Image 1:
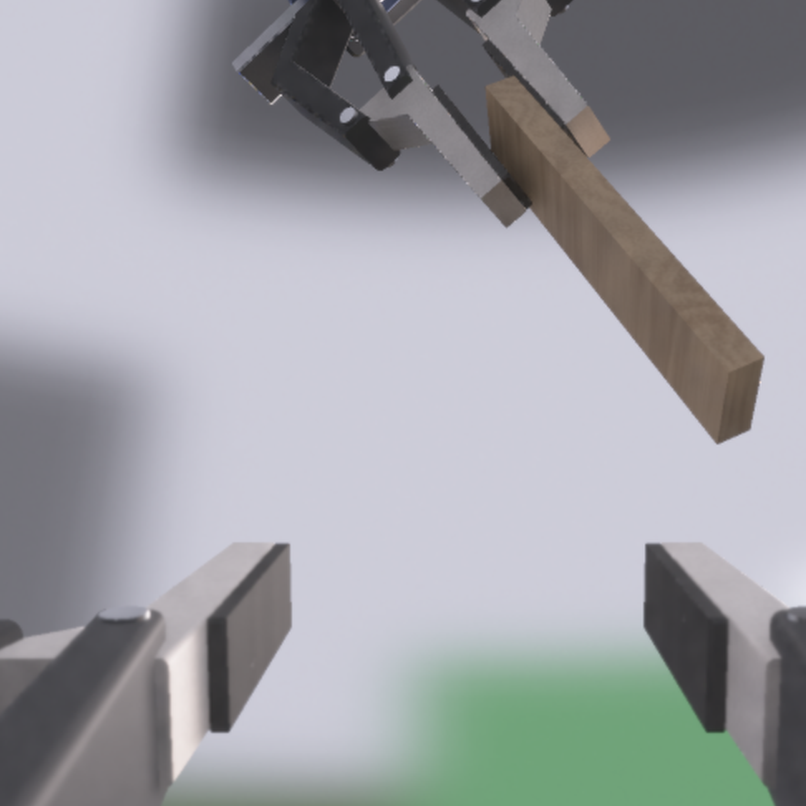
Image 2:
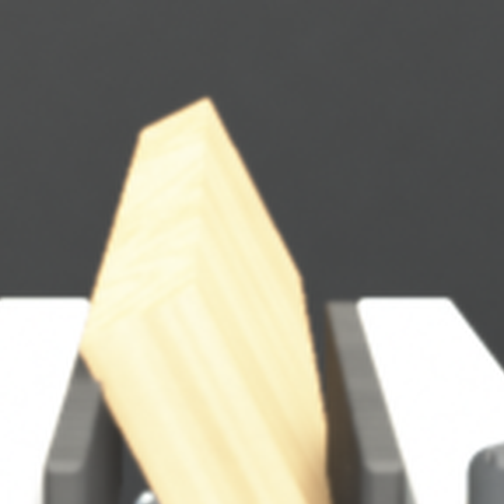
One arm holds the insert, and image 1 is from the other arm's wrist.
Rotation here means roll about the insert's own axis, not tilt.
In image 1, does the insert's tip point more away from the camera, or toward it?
toward
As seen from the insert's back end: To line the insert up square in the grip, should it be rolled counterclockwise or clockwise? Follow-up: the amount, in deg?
27° clockwise
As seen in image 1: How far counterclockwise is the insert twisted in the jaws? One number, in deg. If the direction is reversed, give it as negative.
-27
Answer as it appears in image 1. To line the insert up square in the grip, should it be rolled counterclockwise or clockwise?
counterclockwise
